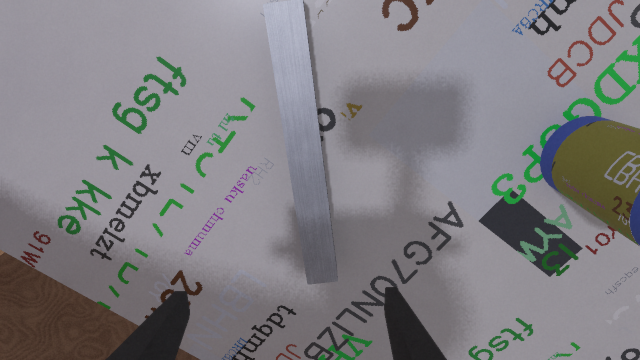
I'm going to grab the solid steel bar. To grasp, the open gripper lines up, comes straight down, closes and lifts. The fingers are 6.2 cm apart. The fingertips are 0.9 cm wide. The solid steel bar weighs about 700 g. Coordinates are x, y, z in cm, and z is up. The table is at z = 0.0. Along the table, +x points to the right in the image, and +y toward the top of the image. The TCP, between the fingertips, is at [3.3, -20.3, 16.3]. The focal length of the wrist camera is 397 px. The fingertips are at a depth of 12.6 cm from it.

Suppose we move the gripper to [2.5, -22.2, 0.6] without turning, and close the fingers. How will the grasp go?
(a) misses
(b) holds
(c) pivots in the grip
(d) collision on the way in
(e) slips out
b
